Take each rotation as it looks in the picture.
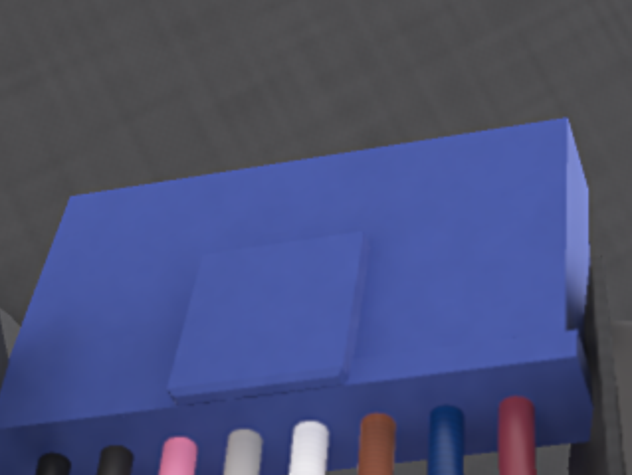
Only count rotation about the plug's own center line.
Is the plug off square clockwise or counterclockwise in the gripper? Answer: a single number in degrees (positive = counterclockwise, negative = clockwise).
16

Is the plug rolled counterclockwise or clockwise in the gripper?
counterclockwise

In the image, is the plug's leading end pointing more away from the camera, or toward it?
away
